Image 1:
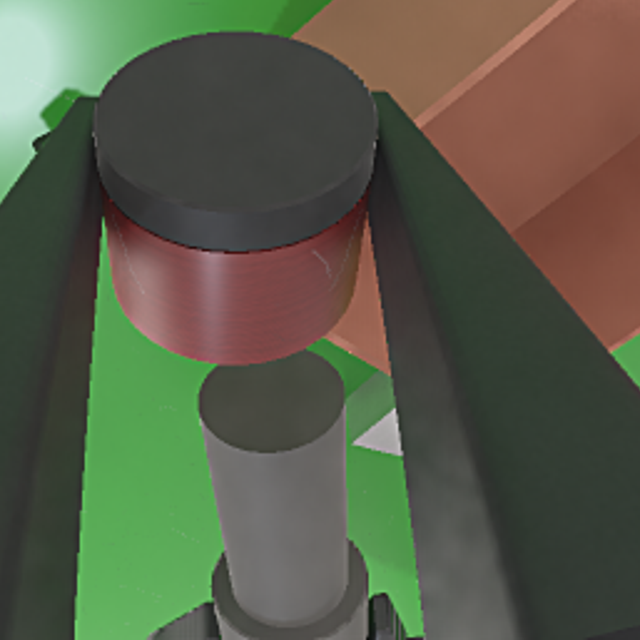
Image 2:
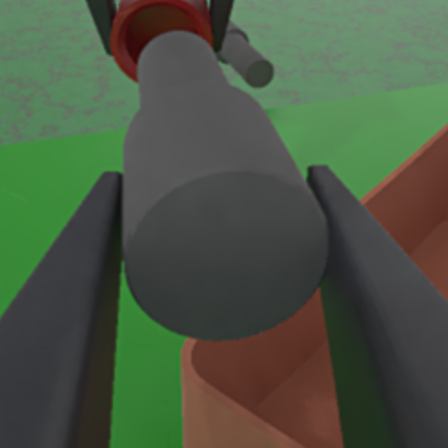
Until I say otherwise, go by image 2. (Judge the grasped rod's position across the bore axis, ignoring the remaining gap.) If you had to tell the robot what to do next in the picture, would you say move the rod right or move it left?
I'd say move it left.
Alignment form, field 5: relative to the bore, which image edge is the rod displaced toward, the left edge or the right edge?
Right edge
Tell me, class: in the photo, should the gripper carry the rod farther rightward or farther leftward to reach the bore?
It should carry it farther leftward.
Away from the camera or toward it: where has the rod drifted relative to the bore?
Toward it
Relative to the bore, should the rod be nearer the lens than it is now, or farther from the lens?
Farther
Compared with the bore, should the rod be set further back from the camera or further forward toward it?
Further back
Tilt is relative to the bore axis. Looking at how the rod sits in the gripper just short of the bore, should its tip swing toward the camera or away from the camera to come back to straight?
Its tip should swing 9° toward the camera.
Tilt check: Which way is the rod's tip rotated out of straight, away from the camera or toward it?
The tip is rotated 9° away from the camera.
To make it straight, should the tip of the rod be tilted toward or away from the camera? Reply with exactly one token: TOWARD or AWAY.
TOWARD
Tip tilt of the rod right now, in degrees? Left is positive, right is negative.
+5°
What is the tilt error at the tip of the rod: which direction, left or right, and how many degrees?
Left, 5°
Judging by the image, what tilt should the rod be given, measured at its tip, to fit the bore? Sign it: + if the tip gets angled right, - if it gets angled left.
5°
